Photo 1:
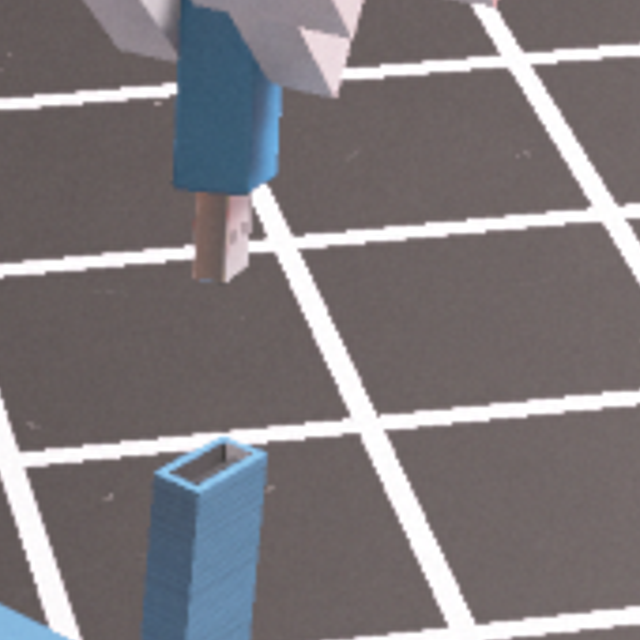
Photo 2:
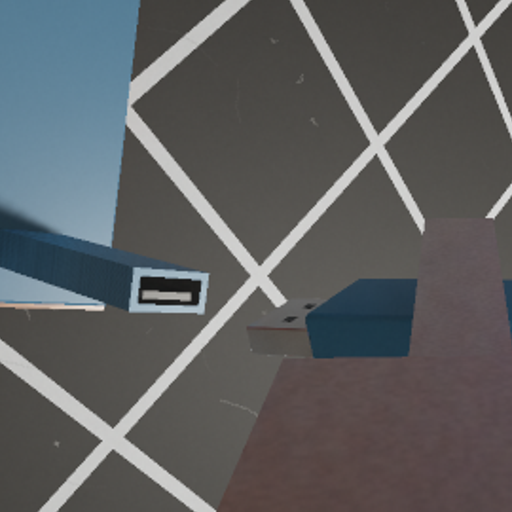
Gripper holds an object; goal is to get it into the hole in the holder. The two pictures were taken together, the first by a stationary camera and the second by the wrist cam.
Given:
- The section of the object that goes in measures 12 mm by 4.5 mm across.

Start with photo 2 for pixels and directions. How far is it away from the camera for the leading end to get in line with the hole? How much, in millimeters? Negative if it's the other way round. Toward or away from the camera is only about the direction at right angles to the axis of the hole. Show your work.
Photo 2: leading end at (272, 325), hole at (170, 291)
Photo 1: leading end at (220, 273), hole at (211, 463)
Let g be the gap along the axis, d the offset away from photo 2's camera, and s the offset downward in photo 2
s ≈ 0.5 mm
In photo 2 it looks 15.4 mm out along the axis: 0.58 g + 0.81 d = 15.4
In photo 1 it looks 24.6 mm out along the axis: 0.87 g + 0.33 d - 0.36 s = 24.6
Solving: g = 29.2 mm, d = -1.9 mm
Final answer: +1.9

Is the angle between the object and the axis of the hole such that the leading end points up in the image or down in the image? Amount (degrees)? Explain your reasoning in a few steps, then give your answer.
Leading end at (272, 325)
20 mm back along its center line: (385, 329)
If it were straight, that would be at (368, 354)
The difference has a component of 29.7 px up in the image
At about 7.09 px/mm, that's 29.7 / 7.09 = 4.2 mm
Its back end leans asin(4.2 / 20) = 12° that way, so its leading end points down in the image
Final answer: down, 12°

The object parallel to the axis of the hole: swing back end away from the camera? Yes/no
no

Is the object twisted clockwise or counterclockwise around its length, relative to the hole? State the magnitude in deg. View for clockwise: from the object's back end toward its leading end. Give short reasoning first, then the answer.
Across its leading end, its midline runs from (268, 311) to (275, 338)
Matched to the hole, that would run from (272, 310) to (272, 340)
So it's rolled about 22° counterclockwise
Final answer: counterclockwise, 22°
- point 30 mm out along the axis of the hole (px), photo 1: (228, 263)
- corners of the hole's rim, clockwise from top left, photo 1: (167, 472), (224, 440), (253, 453), (197, 485)
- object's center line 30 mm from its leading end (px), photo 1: (231, 45)
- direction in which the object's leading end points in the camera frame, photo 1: [-0.04, 0.97, 0.24]
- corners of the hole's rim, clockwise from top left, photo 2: (140, 275), (202, 279), (198, 306), (136, 304)
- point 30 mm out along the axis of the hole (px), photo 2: (285, 326)
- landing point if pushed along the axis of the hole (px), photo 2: (161, 291)
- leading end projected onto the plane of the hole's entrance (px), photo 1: (203, 468)

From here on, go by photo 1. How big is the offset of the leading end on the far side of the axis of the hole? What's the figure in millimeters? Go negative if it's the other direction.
-1.6

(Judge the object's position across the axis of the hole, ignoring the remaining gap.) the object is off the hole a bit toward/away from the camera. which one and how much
toward, 1.6 mm
